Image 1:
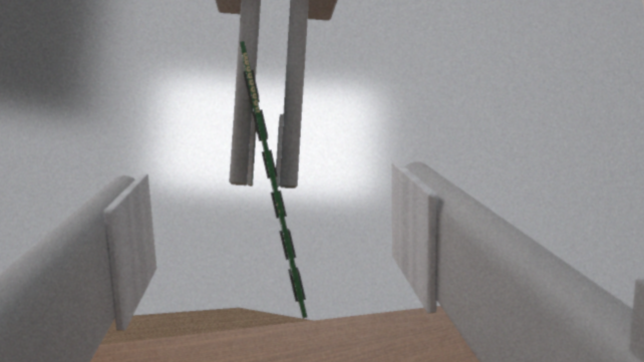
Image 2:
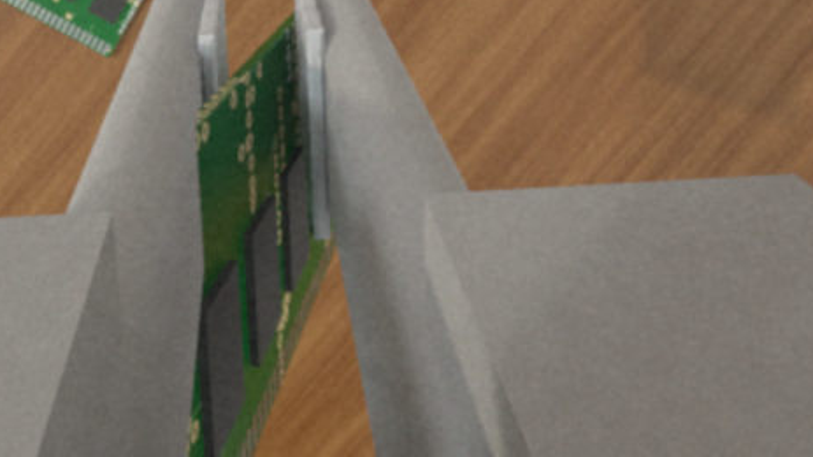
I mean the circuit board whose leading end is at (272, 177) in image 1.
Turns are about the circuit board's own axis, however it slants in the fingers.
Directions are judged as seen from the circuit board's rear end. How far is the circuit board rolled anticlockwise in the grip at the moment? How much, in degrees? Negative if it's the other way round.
-16
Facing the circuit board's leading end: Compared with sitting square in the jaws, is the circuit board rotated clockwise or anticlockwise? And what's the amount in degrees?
Anticlockwise, 16°
